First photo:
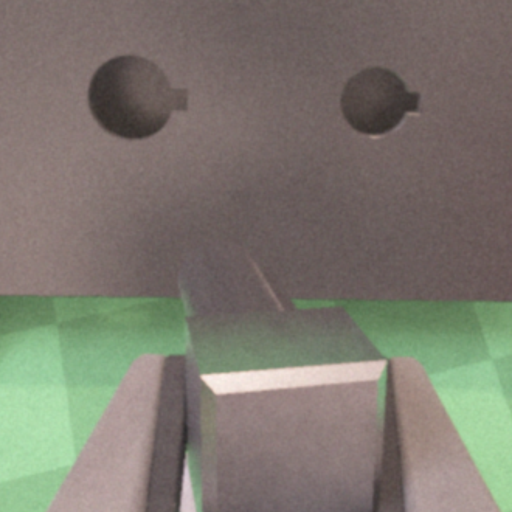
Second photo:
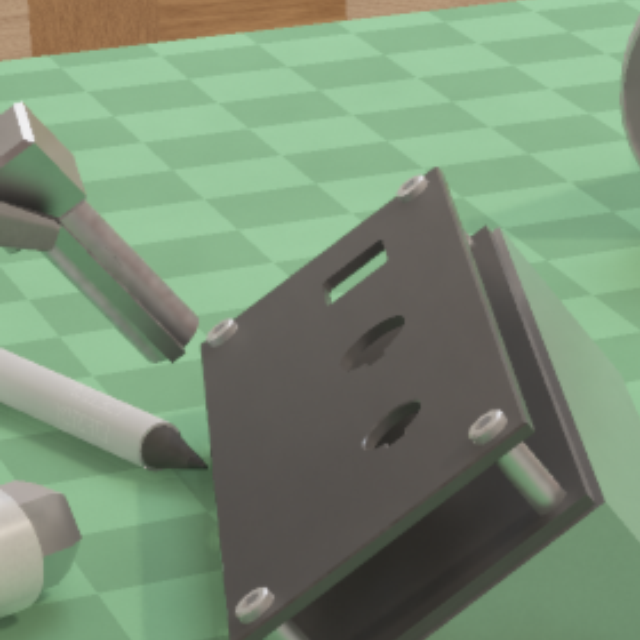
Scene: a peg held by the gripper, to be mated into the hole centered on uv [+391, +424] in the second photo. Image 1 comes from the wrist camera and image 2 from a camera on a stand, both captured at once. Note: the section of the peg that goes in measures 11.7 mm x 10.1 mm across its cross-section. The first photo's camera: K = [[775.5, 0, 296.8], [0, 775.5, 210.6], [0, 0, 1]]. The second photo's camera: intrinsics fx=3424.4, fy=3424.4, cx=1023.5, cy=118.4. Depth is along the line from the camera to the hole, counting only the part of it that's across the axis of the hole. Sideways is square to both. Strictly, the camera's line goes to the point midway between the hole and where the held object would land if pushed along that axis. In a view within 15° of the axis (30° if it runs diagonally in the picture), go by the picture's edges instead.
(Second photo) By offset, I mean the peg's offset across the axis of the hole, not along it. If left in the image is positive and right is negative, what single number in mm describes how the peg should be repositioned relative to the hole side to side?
-16.2 mm

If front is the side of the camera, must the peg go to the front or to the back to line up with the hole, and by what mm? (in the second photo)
To the front, 25.7 mm.

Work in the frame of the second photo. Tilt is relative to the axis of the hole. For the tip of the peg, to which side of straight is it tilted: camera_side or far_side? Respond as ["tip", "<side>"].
["tip", "far_side"]
